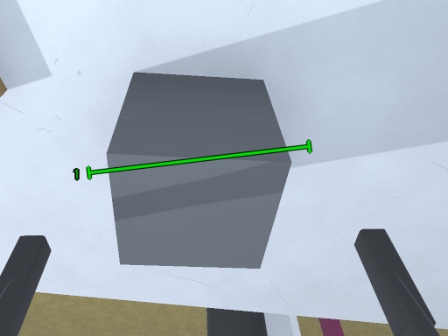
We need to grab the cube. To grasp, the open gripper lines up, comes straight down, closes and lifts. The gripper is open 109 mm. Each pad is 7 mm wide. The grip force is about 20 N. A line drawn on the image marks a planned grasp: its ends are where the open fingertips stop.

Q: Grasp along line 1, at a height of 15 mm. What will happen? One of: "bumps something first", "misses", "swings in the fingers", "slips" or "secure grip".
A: secure grip
